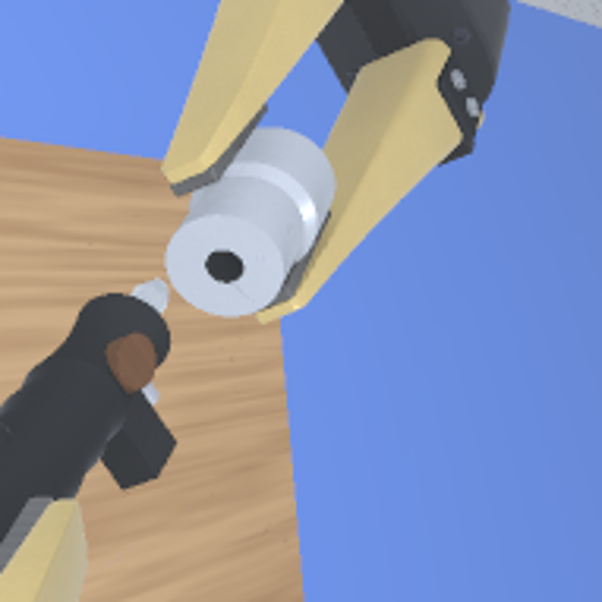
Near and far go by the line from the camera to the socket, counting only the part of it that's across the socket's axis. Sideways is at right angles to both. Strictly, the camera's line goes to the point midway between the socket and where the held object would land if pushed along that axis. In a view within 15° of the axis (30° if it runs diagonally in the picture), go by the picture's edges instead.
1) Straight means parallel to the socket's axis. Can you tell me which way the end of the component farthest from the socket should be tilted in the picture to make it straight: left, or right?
Right
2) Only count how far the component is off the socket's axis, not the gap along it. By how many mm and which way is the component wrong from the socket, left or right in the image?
6.3 mm left
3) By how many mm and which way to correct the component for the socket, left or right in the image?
6.3 mm right
